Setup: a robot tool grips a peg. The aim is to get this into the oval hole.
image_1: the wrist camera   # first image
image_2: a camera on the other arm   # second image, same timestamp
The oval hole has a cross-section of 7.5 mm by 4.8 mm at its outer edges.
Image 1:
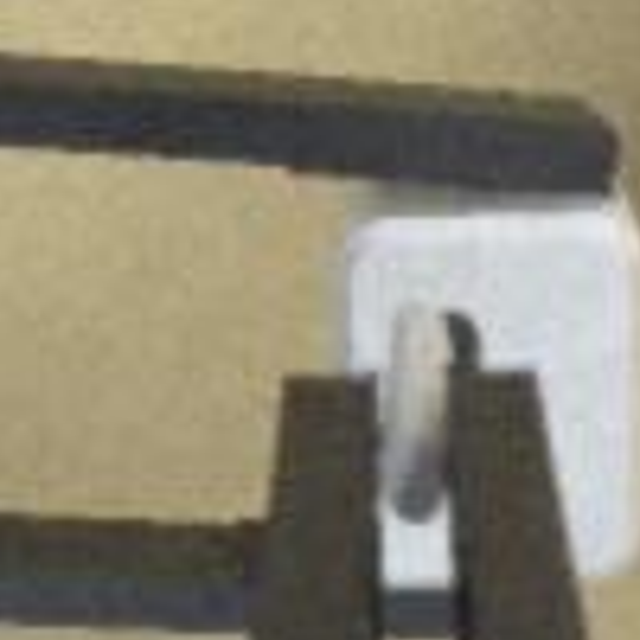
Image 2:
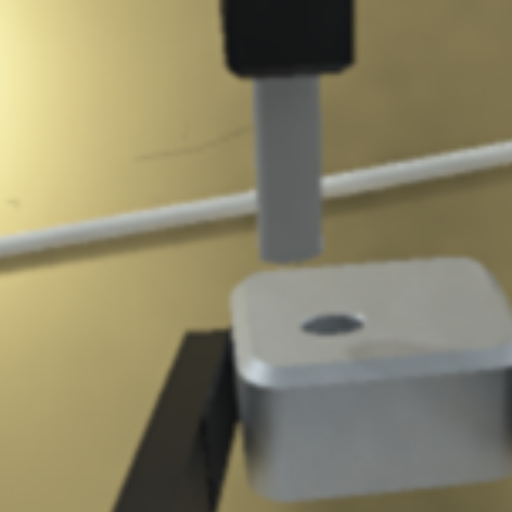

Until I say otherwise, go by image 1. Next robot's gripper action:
Swing the peg's rear end 2° right, pivoting on its tip. Twist it 8° clockwise, as seen from its rear end. Shift the peg 2.6 mm right and 4.9 mm away from the camera. Then slide it straight in.
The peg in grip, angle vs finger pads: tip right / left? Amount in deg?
right, 2°
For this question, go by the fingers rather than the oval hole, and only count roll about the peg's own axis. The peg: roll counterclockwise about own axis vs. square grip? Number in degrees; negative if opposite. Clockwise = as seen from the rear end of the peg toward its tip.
+8
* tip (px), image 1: (421, 342)
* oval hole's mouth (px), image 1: (454, 353)
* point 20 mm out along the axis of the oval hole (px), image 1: (462, 440)
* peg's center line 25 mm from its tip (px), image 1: (412, 464)
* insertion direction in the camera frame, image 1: [-0.01, -0.30, 0.96]
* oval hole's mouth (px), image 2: (332, 324)
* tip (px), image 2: (290, 253)
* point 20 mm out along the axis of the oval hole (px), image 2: (329, 162)
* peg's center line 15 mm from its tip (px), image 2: (287, 125)
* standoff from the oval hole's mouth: 10.8 mm
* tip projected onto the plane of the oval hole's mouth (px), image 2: (294, 339)
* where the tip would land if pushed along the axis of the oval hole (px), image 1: (419, 300)
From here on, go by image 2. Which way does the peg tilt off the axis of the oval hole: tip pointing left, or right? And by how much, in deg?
left, 1°
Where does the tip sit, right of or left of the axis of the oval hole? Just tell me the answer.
left
